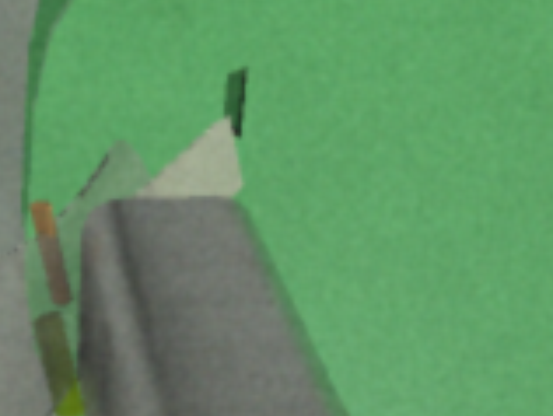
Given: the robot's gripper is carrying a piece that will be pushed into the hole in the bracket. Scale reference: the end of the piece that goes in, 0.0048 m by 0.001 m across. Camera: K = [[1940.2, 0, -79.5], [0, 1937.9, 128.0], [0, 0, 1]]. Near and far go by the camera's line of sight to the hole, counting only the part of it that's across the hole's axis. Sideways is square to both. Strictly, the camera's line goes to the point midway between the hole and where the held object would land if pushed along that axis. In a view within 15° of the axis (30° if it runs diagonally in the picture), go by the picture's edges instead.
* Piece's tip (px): [228, 150]
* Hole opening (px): [234, 102]
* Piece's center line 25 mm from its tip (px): [37, 326]
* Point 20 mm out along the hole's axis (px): [277, 225]
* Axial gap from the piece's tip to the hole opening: 9.6 mm
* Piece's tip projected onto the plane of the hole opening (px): [211, 96]

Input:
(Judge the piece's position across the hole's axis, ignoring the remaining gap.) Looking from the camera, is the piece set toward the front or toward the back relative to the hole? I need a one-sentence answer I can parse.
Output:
It is set toward the front.

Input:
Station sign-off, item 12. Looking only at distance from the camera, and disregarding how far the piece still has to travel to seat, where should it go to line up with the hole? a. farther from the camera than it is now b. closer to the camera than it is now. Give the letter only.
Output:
a

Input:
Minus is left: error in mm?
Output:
-1.3 mm

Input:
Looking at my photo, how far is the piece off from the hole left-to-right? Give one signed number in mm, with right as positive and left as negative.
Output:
-1.3 mm

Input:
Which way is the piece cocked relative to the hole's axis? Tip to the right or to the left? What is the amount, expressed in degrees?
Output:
Right, 30 degrees

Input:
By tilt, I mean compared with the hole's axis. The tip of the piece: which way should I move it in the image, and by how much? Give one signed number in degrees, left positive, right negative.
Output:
30°

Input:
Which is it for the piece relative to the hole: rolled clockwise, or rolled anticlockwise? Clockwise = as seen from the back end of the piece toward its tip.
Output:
Anticlockwise

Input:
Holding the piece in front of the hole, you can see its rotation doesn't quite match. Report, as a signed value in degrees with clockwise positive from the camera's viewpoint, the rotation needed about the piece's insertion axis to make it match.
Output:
+16 degrees
